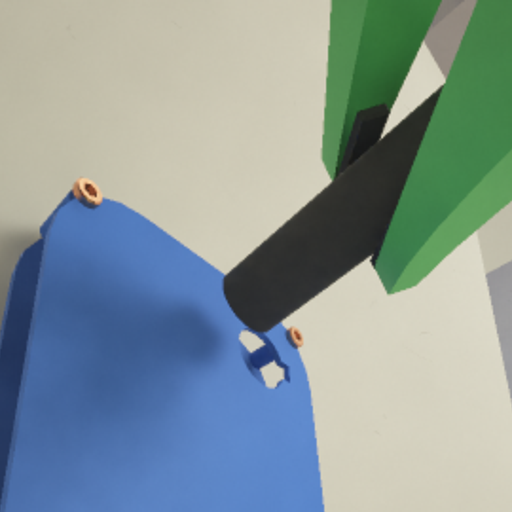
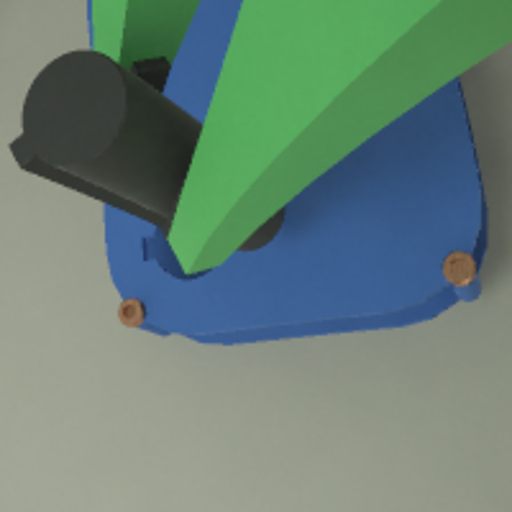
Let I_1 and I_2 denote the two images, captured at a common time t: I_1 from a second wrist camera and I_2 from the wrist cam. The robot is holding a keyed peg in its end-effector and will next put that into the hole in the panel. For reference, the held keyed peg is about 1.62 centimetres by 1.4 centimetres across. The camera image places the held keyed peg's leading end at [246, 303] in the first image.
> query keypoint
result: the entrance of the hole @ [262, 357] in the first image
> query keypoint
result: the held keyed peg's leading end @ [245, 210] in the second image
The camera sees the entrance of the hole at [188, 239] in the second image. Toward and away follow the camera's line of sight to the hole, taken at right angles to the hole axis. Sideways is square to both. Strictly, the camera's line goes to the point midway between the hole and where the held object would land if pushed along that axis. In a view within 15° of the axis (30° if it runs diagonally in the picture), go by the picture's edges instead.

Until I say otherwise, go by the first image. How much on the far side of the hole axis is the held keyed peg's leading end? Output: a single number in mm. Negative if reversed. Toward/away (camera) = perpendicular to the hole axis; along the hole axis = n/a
-10.4
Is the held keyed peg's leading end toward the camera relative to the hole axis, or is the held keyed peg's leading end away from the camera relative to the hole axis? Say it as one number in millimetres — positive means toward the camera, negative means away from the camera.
10.4
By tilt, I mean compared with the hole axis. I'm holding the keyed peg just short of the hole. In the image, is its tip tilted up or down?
Down
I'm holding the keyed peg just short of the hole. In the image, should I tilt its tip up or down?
Up
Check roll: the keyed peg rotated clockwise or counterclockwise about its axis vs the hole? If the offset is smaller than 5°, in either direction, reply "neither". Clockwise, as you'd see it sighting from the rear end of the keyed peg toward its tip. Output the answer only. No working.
counterclockwise
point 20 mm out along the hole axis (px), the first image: [335, 313]
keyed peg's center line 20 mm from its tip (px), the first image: [326, 239]
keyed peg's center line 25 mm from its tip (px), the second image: [180, 169]
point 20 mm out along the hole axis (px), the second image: [133, 208]
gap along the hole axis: 9.5 mm
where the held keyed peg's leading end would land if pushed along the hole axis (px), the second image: [266, 226]
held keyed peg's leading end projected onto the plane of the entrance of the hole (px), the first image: [214, 326]
